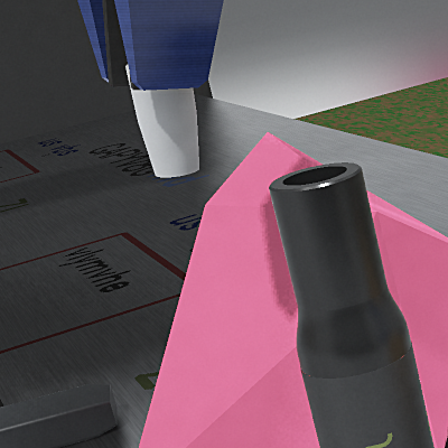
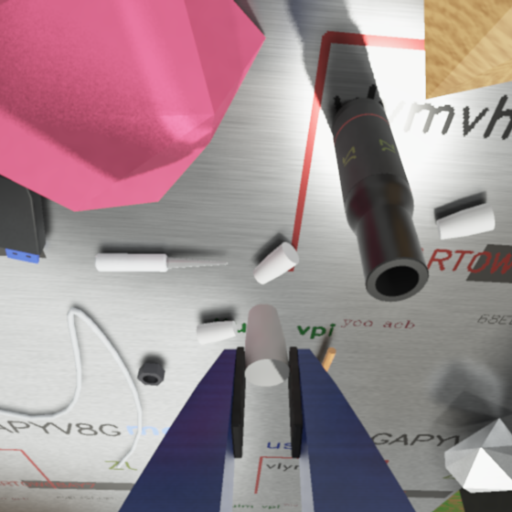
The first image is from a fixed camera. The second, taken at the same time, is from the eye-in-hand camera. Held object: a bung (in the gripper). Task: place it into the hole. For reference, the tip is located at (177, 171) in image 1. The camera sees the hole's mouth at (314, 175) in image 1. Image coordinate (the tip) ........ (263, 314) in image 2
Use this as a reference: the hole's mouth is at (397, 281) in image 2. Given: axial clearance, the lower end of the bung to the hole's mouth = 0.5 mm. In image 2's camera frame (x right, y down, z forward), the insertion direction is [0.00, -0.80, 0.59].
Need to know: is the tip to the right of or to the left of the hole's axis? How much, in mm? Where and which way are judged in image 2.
39 mm left
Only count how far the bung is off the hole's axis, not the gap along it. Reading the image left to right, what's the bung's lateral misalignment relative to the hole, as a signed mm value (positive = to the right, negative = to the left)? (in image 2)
-39 mm
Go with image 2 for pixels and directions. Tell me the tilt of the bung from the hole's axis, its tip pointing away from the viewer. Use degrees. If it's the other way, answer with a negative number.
3
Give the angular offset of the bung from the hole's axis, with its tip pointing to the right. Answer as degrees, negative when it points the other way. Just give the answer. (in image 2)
-4
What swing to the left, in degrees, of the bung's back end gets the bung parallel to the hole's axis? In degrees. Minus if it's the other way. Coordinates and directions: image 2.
4
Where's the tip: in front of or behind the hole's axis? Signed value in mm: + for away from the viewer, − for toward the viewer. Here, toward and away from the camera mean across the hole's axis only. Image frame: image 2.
6
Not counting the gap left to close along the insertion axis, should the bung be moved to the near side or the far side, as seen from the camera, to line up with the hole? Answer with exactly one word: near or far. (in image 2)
near
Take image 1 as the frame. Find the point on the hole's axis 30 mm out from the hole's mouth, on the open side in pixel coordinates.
(277, 12)
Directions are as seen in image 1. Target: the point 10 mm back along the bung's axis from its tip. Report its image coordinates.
(168, 123)
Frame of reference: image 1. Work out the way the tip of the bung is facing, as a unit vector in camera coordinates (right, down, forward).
[0.10, 0.94, 0.33]
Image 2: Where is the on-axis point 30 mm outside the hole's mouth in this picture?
(418, 370)
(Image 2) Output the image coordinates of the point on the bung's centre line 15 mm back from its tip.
(265, 352)
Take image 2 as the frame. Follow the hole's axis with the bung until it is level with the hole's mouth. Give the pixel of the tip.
(263, 313)
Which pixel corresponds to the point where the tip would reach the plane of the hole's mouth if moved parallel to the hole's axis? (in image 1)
(178, 173)
